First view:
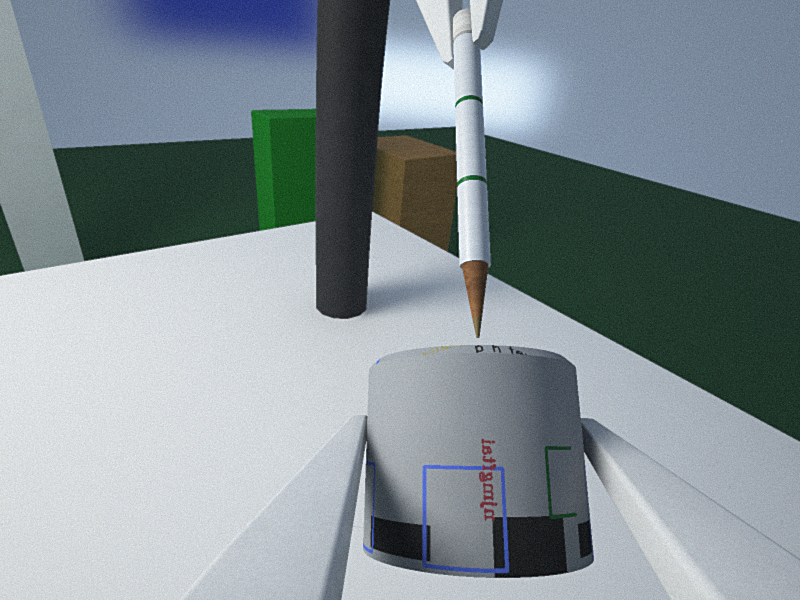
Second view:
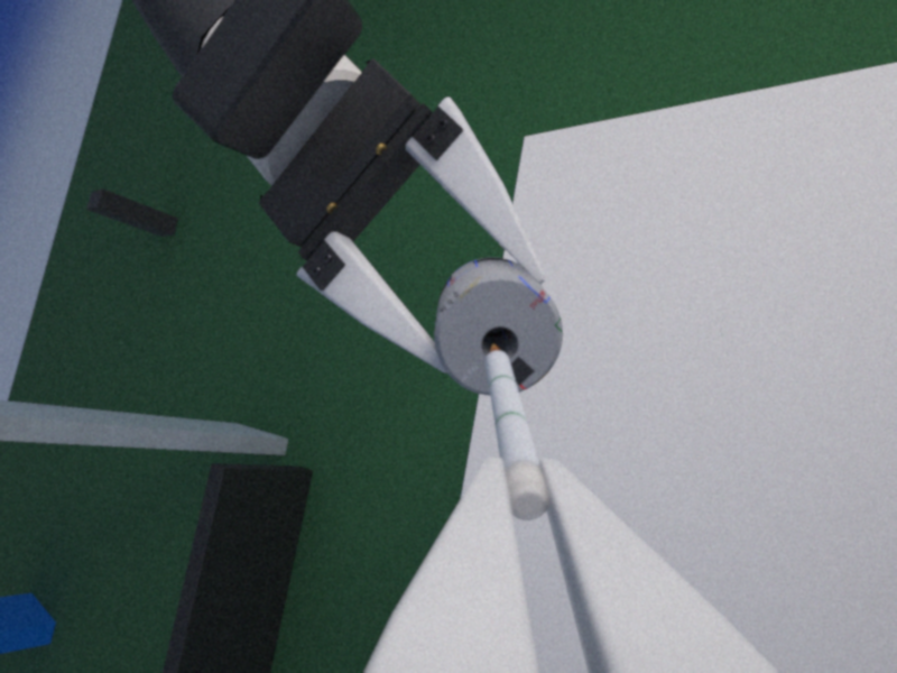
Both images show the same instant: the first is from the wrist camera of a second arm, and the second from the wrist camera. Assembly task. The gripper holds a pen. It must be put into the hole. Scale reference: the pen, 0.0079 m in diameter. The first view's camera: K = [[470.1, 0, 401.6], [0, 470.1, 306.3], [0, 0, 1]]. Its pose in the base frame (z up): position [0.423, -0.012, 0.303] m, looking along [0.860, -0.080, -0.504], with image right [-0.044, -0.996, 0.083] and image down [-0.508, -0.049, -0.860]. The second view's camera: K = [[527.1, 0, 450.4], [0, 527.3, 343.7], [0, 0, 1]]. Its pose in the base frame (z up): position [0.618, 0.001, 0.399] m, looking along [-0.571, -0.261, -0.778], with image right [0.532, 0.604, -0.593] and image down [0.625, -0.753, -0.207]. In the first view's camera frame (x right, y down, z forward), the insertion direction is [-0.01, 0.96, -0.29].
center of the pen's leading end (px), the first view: (477, 337)
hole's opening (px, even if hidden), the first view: (473, 365)
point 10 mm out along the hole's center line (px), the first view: (472, 326)
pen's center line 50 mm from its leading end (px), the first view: (471, 158)
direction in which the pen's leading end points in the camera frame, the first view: [-0.01, 0.96, -0.28]
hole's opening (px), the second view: (500, 344)
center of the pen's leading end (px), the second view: (493, 345)
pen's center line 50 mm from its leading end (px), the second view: (505, 399)
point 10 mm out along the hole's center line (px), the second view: (502, 353)
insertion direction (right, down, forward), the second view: [0.01, -0.31, 0.95]
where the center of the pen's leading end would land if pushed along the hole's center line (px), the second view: (492, 339)
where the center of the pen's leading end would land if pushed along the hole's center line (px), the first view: (478, 363)
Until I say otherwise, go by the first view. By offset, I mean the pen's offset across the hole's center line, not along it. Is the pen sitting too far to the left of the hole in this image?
No
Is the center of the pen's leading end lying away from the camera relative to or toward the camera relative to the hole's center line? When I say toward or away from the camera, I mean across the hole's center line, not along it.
toward
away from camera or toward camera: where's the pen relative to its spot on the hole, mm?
toward camera, 3 mm
